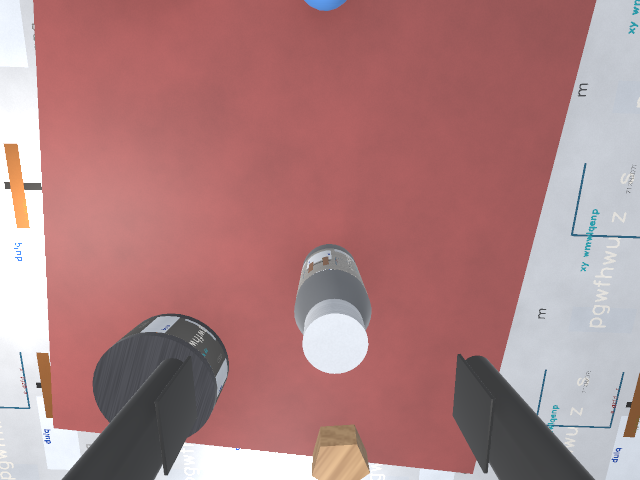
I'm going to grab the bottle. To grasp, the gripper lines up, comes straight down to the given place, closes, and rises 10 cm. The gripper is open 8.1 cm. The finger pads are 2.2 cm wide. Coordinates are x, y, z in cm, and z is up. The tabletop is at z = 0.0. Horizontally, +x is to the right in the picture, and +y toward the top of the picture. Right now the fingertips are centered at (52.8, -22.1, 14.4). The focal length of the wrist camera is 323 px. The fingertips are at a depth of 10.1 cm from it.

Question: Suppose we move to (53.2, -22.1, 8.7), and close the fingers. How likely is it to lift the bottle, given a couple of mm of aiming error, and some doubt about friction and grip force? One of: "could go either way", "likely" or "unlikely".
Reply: likely

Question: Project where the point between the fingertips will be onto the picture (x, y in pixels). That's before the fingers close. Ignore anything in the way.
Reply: (330, 310)

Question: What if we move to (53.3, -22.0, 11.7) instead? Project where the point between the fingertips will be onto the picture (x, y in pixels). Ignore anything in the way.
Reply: (337, 339)
